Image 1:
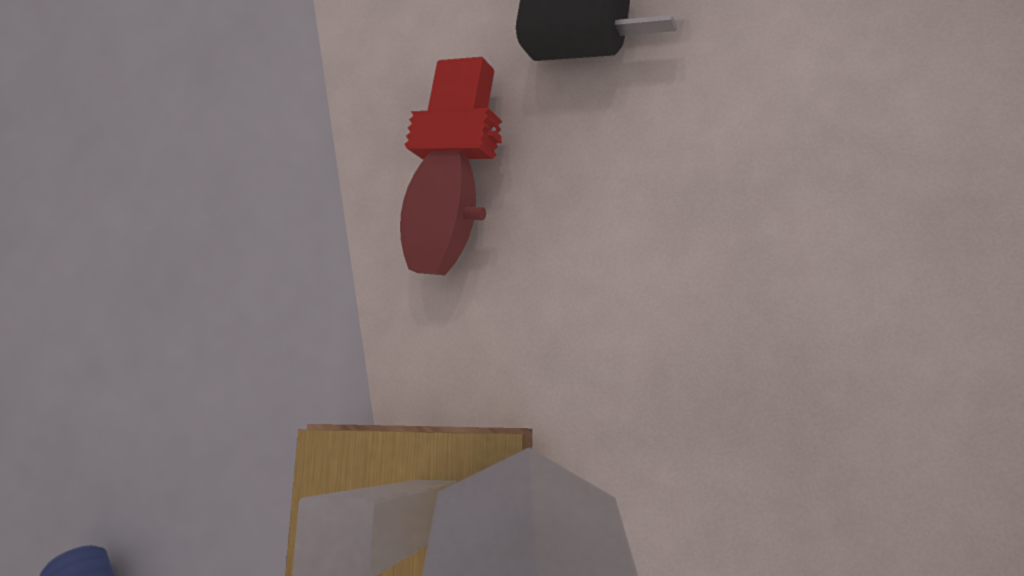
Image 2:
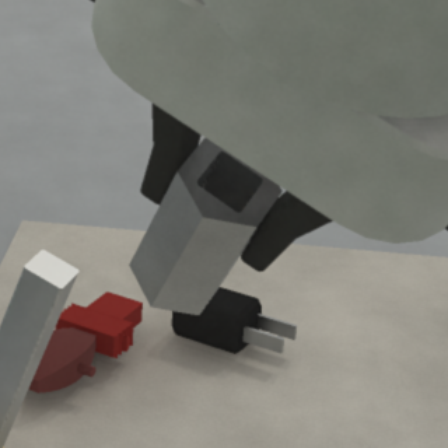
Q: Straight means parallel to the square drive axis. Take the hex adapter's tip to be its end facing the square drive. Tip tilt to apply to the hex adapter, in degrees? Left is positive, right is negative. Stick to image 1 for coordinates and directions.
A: -5°

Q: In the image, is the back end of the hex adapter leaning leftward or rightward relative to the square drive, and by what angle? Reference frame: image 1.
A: Rightward, 5°

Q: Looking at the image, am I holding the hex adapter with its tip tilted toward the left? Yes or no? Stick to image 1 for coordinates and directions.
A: Yes

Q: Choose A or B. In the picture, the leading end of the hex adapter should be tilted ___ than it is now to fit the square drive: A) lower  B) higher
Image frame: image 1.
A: A

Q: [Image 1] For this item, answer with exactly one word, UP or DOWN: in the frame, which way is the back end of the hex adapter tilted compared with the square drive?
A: DOWN

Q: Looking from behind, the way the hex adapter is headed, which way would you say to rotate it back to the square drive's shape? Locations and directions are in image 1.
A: Counterclockwise.

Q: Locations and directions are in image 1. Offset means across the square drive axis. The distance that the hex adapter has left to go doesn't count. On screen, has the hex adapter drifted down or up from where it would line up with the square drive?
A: Up

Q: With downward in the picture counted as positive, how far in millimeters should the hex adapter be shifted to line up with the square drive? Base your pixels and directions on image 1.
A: +2.2 mm

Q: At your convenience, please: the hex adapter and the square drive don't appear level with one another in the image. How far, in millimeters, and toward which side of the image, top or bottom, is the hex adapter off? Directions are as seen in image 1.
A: Toward the top, 2.2 mm

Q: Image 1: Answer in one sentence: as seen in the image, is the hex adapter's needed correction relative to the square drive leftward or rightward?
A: Its needed correction is leftward.

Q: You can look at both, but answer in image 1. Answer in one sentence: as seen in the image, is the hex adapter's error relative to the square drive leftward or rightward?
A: Its error is rightward.
